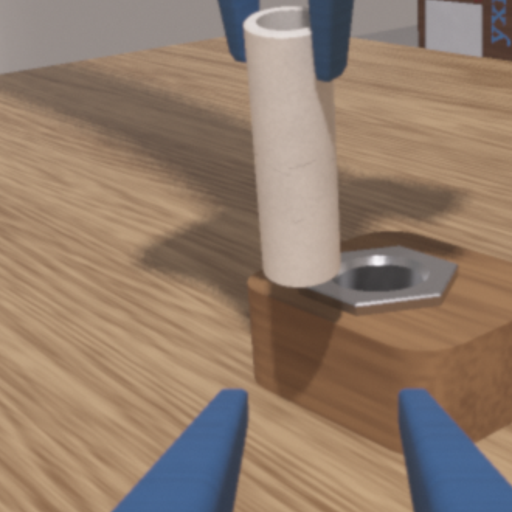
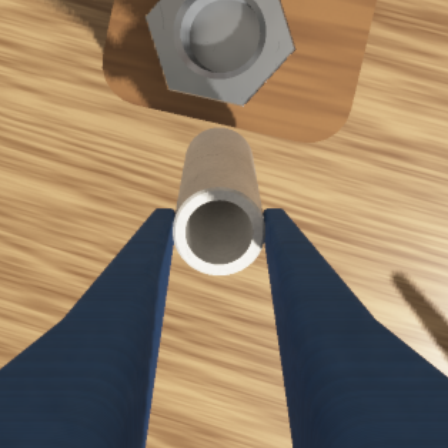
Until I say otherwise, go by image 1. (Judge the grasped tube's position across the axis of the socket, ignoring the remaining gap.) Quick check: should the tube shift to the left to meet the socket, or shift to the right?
It should shift to the right.
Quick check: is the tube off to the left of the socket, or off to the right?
It's off to the left.
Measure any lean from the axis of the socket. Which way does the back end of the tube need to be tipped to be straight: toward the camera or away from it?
The back end needs to be tipped away from the camera.
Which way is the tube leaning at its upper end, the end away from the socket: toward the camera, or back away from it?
Toward the camera
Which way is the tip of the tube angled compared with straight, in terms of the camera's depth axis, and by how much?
Away from the camera, 10°
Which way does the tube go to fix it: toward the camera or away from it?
Away from the camera, 28.1 mm.
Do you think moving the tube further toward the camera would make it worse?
Yes
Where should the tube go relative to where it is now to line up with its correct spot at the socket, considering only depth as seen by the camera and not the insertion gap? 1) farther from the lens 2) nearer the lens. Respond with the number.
1
